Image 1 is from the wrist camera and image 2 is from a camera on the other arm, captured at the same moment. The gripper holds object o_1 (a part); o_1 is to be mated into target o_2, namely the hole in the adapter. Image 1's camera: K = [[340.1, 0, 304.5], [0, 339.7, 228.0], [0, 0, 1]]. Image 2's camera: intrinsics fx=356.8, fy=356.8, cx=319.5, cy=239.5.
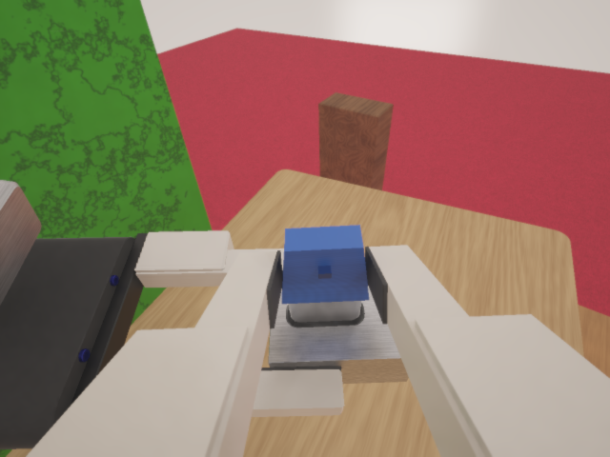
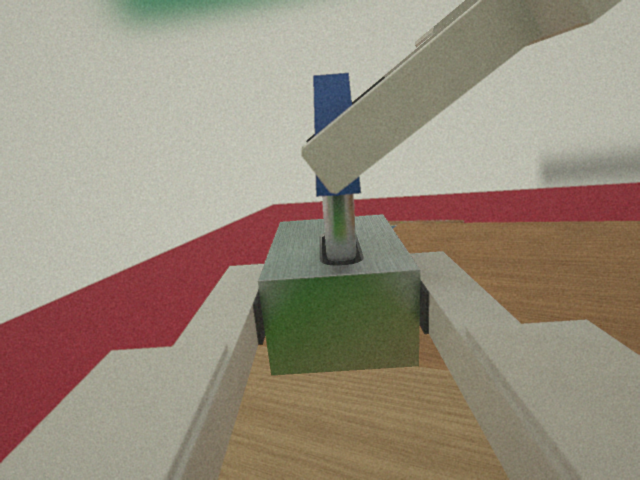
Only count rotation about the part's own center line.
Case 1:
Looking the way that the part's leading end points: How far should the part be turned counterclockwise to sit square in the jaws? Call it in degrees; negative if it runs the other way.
0
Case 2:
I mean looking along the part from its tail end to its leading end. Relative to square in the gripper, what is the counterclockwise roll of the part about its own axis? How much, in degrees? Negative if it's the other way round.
0
